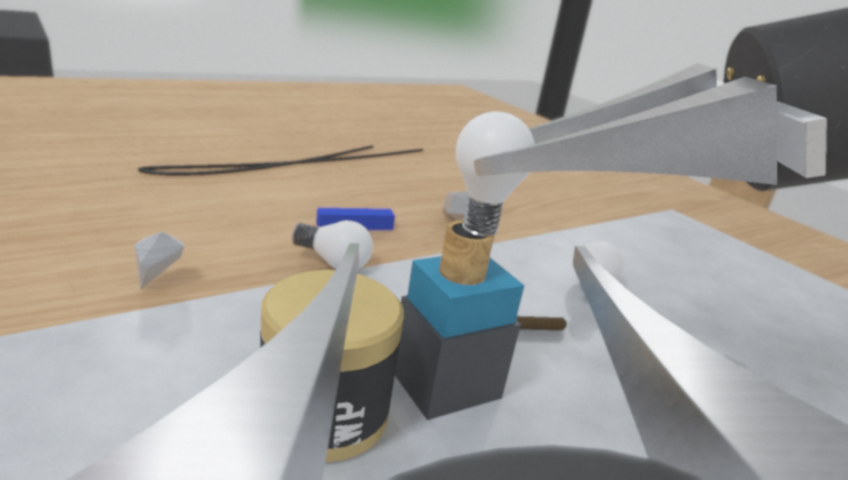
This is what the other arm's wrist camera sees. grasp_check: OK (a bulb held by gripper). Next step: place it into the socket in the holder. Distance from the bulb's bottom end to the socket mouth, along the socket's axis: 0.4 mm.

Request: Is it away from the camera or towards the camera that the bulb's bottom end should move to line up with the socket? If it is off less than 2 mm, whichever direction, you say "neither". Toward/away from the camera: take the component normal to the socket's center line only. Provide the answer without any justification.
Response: Towards
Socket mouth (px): [470, 230]
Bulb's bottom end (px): [479, 228]
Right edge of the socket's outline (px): [489, 234]
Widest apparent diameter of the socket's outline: 38 px
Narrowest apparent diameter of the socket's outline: 15 px
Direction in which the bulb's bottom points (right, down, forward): [-0.14, 0.88, 0.45]
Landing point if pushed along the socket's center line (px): [479, 229]
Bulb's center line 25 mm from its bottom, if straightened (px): [489, 178]
